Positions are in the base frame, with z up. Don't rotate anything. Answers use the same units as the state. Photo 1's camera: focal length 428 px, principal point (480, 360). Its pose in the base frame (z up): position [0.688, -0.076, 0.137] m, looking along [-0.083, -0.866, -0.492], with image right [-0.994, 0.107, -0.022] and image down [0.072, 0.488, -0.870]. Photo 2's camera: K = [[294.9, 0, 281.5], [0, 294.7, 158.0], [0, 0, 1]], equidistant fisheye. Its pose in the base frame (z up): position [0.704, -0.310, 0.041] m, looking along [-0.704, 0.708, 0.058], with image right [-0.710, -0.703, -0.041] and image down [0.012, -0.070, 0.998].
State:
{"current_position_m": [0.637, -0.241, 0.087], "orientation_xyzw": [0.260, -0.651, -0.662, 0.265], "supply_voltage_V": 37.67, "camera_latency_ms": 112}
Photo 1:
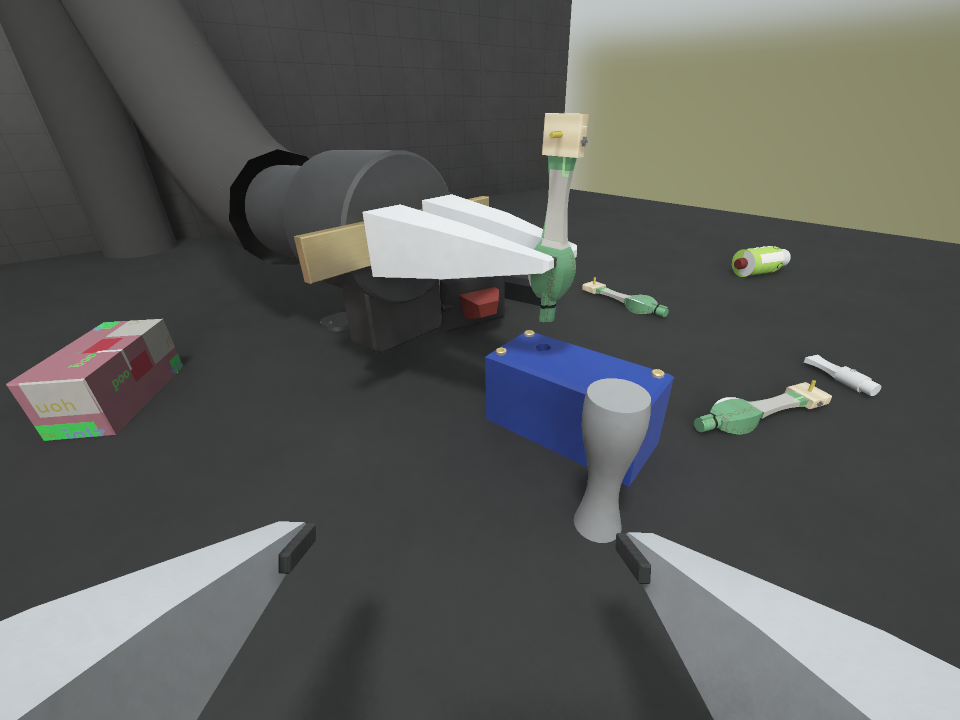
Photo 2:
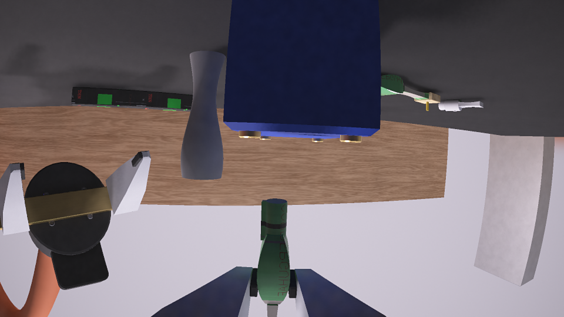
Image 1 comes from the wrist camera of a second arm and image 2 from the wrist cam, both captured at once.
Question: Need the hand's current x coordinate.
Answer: 0.637 m

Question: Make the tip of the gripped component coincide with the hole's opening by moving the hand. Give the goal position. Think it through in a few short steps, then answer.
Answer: Now at [0.637, -0.241, 0.087]
Move by [-0.002, -0.012, -0.021]
x: 0.637 - 0.002 = 0.635
y: -0.241 - 0.012 = -0.253
z: 0.087 - 0.021 = 0.066
Answer: [0.635, -0.253, 0.066]
